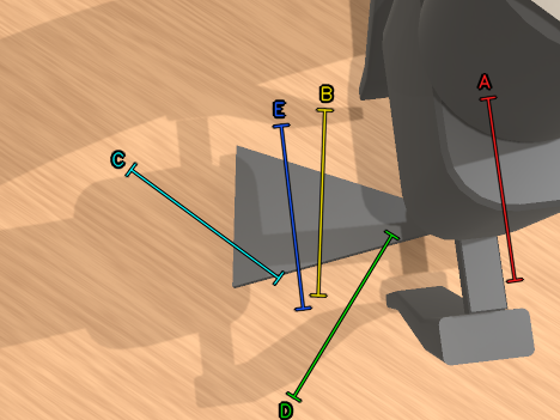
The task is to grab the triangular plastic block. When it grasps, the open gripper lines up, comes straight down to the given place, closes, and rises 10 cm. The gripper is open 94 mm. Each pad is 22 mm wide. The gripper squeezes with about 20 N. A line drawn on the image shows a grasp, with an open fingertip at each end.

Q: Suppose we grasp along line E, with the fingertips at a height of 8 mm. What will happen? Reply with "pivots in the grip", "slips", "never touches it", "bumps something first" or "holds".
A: holds
